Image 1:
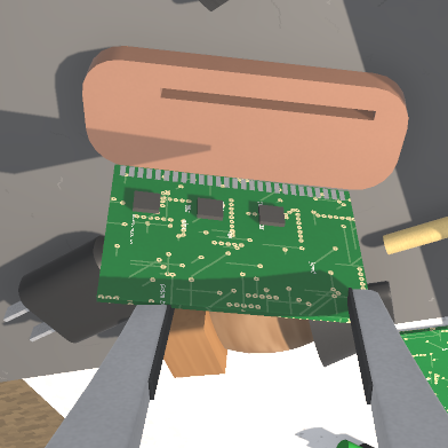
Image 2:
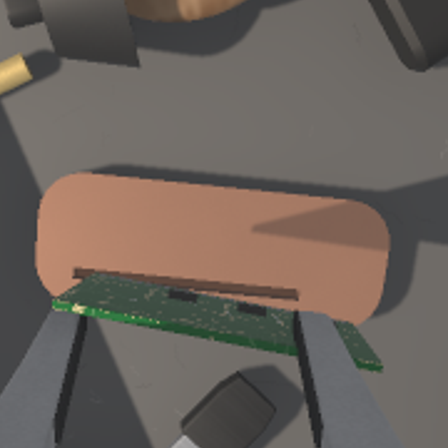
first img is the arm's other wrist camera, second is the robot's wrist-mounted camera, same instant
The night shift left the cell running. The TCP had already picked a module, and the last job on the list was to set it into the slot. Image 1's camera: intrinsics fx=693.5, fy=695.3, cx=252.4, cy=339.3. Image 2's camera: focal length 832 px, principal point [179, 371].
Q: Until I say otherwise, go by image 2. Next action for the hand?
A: Swing the module's tail end 5° to the right, pivoting on its leading end. Twist it 5° anticlockwise, as seen from its tail end. Move the module 7.0 mm to the left and 1.1 mm toward the bottom of the picture. Then guide it straight in.
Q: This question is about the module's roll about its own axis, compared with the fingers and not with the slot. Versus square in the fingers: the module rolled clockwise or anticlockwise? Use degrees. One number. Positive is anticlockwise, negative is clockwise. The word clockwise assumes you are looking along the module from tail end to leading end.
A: -10
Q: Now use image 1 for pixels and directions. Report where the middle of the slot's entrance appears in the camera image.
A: [268, 104]
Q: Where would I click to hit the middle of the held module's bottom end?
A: [234, 180]
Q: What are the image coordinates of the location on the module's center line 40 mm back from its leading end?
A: [238, 306]
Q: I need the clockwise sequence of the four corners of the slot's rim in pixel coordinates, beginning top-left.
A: [160, 87], [376, 111], [373, 120], [160, 97]
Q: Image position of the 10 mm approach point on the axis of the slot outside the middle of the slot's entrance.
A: [266, 125]
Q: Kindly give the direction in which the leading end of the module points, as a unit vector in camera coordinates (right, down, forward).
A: [-0.04, -0.78, 0.63]
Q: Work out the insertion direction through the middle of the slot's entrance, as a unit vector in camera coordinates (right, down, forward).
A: [0.05, -0.76, 0.64]
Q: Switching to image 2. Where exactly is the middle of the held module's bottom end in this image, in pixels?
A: [222, 300]
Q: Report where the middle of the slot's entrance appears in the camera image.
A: [186, 284]
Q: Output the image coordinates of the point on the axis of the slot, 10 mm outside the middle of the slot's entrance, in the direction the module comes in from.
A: [187, 290]
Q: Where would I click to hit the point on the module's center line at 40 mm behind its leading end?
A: [216, 334]
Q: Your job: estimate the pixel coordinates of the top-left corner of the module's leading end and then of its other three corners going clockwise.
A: [99, 272], [348, 321], [346, 328], [98, 280]
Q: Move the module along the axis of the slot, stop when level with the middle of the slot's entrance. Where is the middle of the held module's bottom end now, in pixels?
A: [214, 279]
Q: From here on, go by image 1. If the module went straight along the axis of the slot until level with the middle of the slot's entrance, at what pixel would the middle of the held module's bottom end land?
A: [242, 107]
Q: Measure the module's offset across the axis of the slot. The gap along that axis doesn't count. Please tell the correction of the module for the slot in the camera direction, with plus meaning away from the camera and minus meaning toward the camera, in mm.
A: -1.7 mm
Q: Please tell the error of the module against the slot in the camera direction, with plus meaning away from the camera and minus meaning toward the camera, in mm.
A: +1.7 mm
